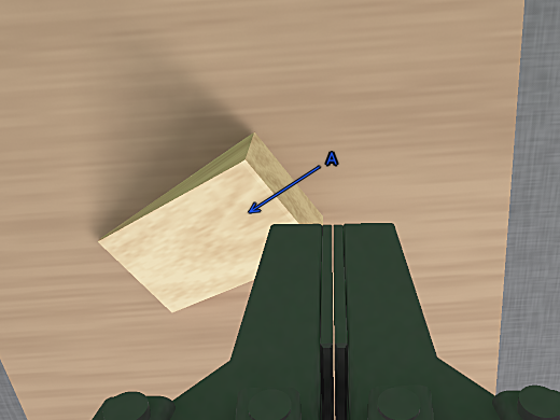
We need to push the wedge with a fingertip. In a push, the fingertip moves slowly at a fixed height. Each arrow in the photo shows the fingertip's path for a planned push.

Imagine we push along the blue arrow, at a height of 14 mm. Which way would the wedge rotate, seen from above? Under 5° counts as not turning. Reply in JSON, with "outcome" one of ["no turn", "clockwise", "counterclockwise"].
{"outcome": "no turn"}
